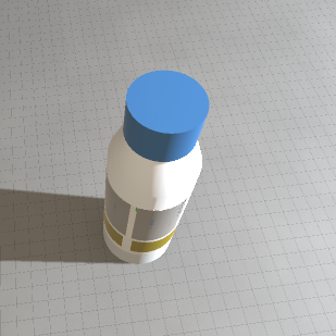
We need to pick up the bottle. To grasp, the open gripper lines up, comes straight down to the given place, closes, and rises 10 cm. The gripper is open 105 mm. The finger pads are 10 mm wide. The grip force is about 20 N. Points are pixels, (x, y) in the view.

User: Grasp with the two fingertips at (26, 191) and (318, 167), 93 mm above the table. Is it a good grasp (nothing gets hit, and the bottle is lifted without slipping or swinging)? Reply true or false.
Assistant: false
